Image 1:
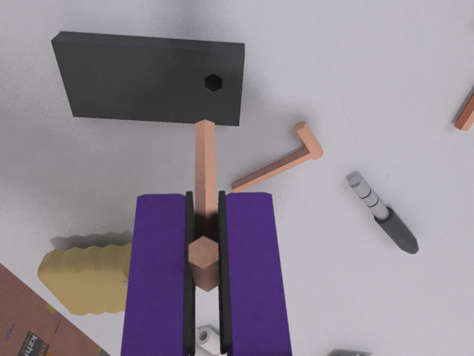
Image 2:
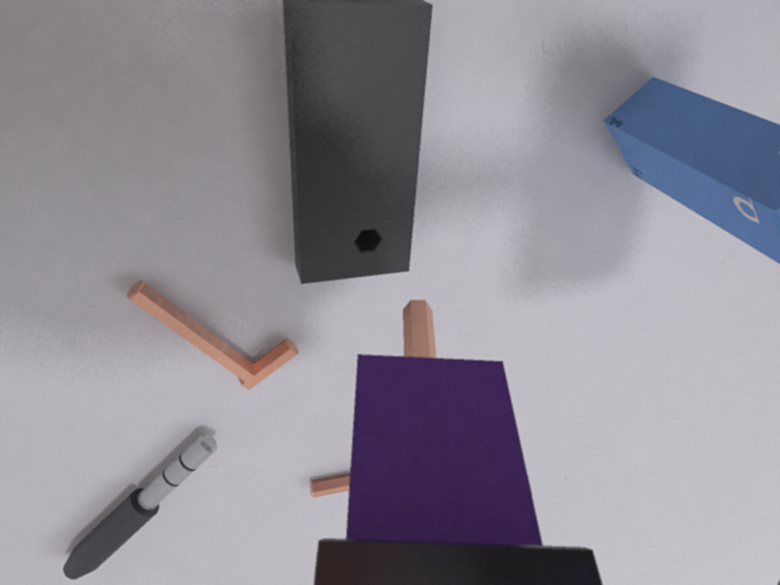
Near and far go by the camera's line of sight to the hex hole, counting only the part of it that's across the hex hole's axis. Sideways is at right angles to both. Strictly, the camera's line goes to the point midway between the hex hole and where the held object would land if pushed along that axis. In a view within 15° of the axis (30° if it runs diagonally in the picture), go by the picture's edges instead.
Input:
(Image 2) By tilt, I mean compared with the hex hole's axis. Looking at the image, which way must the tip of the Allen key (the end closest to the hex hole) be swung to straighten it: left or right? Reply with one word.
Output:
left

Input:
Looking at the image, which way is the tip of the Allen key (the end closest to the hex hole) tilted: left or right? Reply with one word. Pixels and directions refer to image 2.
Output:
right

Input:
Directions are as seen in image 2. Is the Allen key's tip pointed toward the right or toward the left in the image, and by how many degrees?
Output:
Toward the right, 17°

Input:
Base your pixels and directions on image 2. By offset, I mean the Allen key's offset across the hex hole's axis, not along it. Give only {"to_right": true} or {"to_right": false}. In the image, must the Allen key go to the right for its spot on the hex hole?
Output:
{"to_right": false}

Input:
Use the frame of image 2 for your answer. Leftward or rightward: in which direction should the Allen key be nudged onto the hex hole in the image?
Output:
Leftward

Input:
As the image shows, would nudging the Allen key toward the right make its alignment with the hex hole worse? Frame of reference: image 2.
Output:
Yes
